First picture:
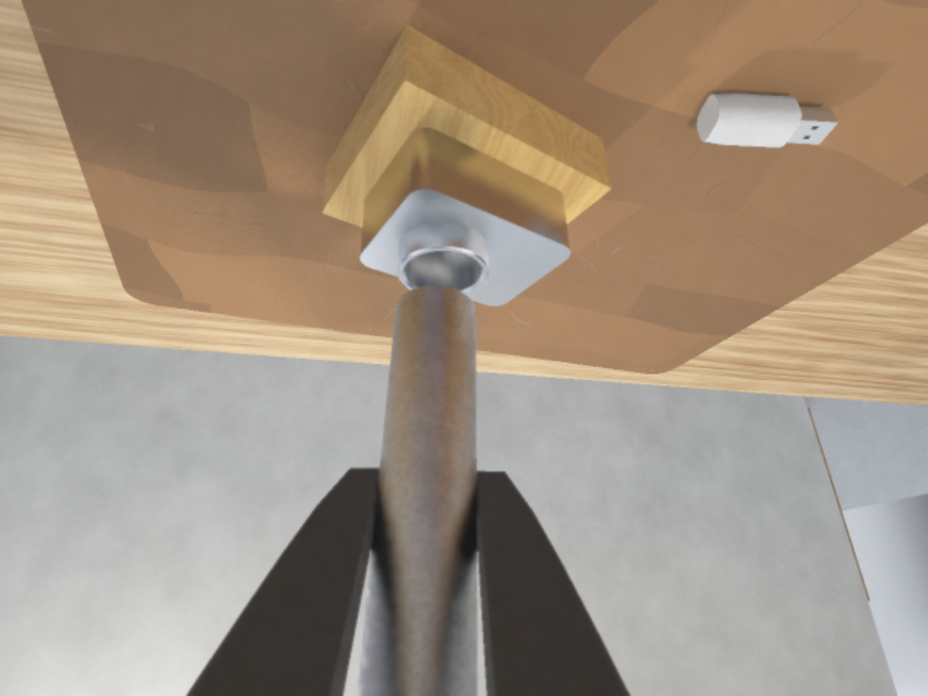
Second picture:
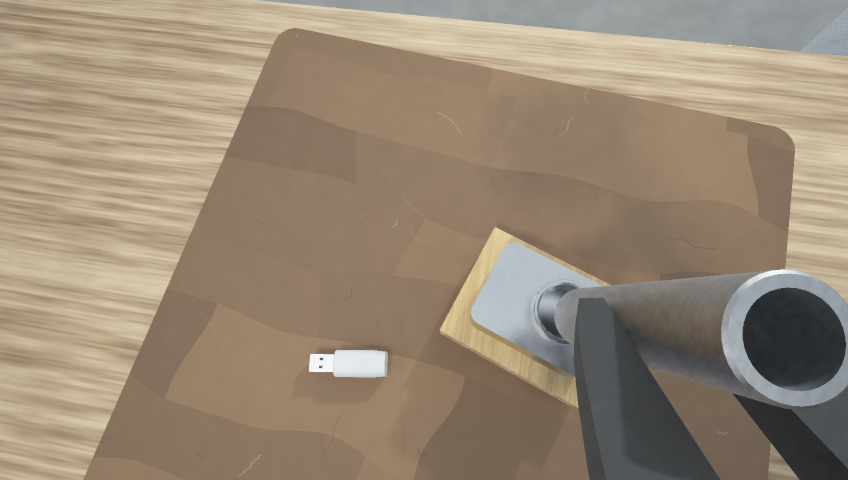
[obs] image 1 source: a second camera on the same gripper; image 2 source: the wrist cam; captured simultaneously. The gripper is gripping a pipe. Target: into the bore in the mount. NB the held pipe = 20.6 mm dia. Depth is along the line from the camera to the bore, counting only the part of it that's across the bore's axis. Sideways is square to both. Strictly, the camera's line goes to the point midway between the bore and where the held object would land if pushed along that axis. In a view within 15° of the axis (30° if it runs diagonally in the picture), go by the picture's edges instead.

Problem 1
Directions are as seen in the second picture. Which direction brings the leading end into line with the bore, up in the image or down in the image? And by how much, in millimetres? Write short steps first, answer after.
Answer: Leading end at (583, 317), bore at (566, 311)
Gap along the axis ≈ 13.9 mm
Pushed straight in, it lands at (573, 321)
Its miss has a component of 12.2 px down in the image
Scale that way ≈ 2.71 px/mm
Offset = 12.2 / 2.71 = 4.5 mm
Answer: Up, 4.5 mm
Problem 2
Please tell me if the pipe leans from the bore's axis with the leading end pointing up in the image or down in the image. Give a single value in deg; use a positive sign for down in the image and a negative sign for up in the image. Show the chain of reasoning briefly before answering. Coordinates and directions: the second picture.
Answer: Leading end at (583, 317)
50 mm back along its center line: (651, 324)
If it were straight, that would be at (639, 294)
The difference has a component of 31.6 px down in the image
At about 4.3 px/mm, that's 31.6 / 4.3 = 7.3 mm
Its rear end leans asin(7.3 / 50) = 8° that way, so its leading end points up in the image
Answer: -8
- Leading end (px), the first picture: (435, 311)
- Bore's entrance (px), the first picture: (443, 275)
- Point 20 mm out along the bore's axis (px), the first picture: (443, 340)
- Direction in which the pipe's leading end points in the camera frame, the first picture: [0.01, -0.83, 0.56]
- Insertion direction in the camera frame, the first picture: [-0.02, -0.90, 0.44]
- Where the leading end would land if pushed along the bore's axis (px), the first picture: (435, 266)
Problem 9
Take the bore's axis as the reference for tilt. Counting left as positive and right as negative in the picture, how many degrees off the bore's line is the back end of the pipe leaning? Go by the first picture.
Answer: 2°
